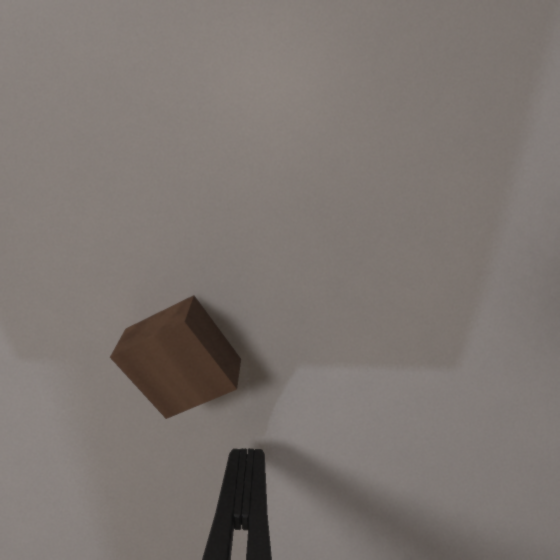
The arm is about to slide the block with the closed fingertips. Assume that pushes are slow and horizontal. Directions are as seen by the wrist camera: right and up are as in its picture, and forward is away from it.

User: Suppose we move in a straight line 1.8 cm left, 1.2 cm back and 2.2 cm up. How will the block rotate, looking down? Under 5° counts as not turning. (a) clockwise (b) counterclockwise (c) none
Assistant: a

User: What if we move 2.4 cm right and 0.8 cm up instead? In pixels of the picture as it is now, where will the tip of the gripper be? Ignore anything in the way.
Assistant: (335, 426)
